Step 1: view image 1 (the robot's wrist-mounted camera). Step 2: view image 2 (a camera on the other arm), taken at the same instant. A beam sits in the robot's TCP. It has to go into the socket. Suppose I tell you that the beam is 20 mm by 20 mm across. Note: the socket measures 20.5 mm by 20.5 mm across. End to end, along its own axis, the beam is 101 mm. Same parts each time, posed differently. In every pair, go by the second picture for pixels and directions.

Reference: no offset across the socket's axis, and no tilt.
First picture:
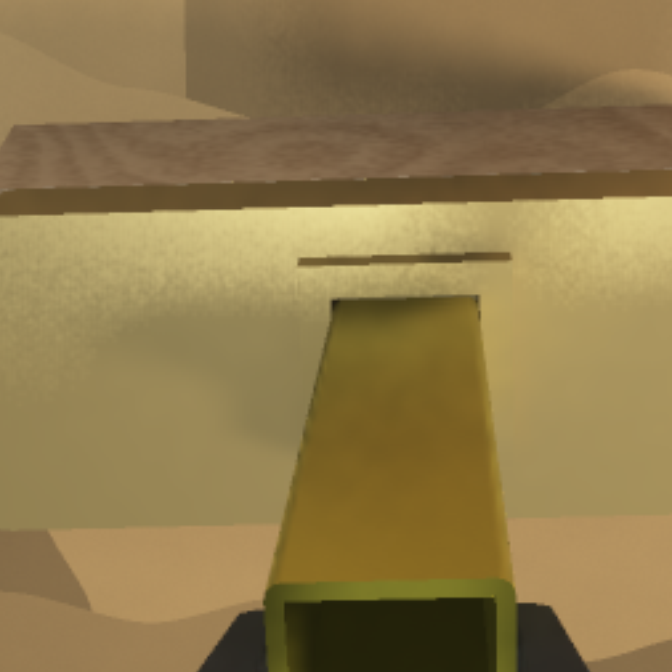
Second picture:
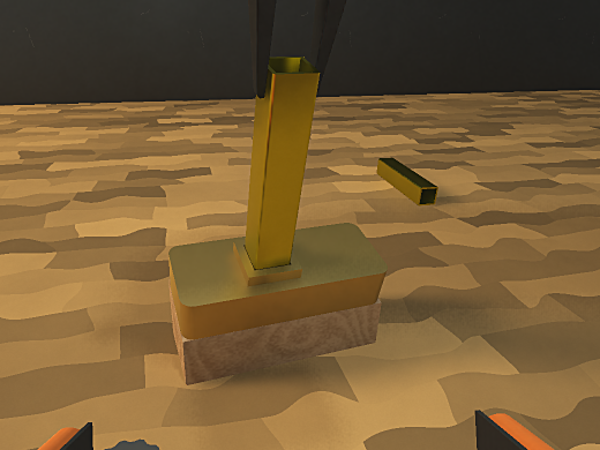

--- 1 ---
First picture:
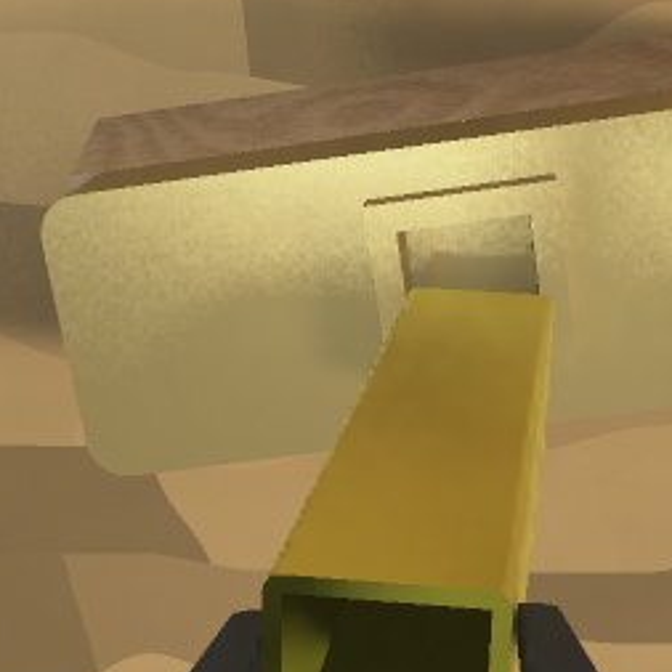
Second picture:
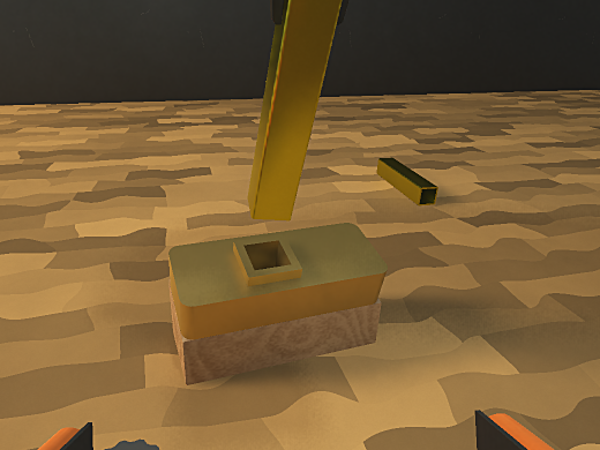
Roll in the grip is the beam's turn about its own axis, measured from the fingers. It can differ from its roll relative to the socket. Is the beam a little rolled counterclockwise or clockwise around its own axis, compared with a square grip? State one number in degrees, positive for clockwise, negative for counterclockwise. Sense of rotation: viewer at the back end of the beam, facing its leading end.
3.8

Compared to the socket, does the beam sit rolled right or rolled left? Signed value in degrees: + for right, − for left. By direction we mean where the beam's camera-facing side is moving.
-10.3

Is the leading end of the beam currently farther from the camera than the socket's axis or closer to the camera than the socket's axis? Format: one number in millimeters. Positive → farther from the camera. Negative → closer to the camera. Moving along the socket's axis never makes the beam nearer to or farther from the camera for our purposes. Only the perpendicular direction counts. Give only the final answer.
4

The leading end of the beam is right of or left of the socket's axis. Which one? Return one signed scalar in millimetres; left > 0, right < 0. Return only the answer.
2

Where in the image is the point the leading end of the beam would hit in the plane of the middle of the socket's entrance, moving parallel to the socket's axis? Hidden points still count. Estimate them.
(264, 249)

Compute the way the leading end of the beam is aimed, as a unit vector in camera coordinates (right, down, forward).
[-0.16, 0.80, 0.59]
